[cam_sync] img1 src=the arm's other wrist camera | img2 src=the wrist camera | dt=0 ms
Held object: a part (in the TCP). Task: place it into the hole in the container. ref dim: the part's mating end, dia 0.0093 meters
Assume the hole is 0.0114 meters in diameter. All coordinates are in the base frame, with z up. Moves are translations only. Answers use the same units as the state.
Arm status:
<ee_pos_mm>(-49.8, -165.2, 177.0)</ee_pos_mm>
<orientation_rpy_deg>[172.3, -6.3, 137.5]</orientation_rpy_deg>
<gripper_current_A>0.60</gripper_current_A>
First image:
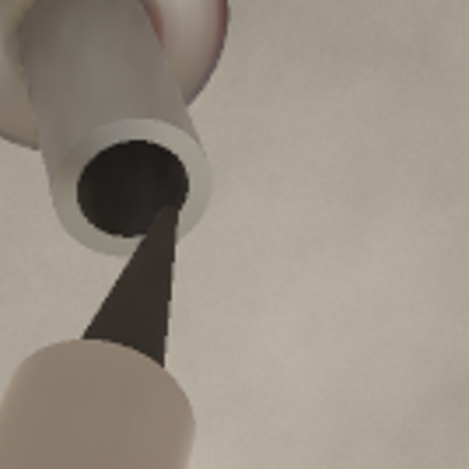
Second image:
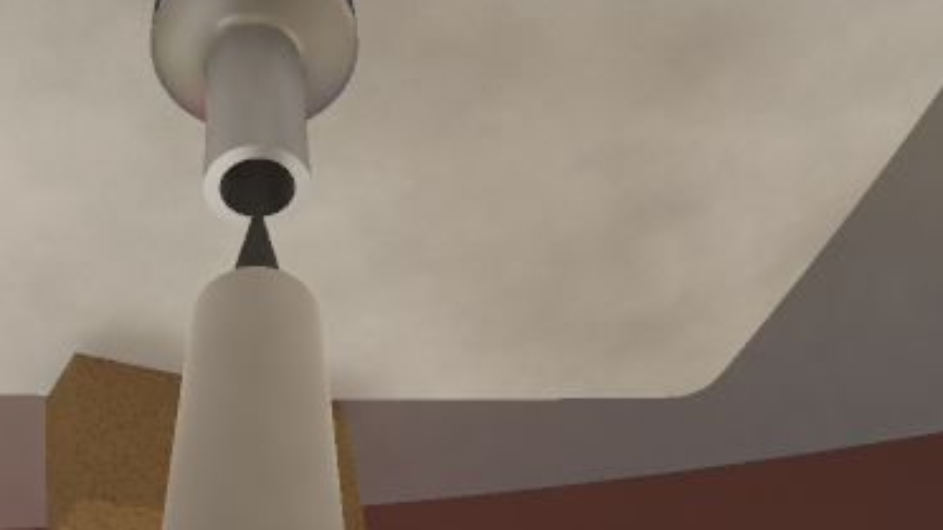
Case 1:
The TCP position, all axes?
(-49.8, -165.2, 177.0)
